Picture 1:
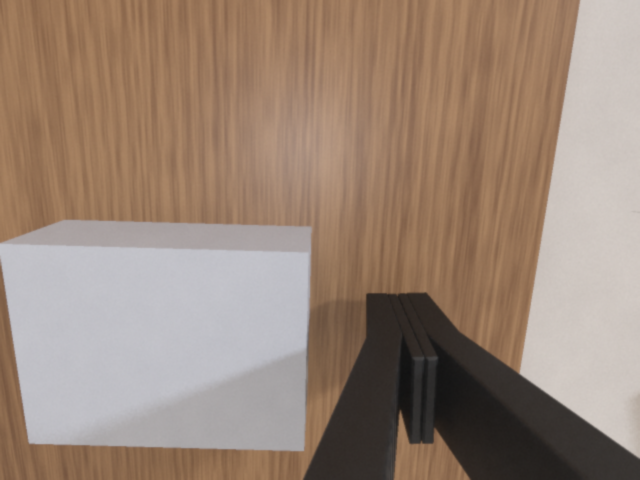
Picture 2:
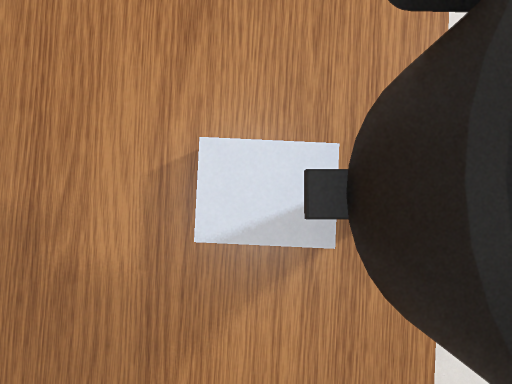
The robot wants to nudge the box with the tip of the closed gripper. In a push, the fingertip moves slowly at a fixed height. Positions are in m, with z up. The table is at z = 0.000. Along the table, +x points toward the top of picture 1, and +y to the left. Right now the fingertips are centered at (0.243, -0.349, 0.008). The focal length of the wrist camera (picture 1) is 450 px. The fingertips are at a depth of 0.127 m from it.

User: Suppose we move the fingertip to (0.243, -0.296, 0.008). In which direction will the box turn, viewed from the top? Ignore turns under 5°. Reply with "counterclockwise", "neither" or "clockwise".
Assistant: neither

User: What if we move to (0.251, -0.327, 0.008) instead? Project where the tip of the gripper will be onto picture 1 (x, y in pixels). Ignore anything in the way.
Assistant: (314, 300)

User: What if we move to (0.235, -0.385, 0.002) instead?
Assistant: (513, 342)
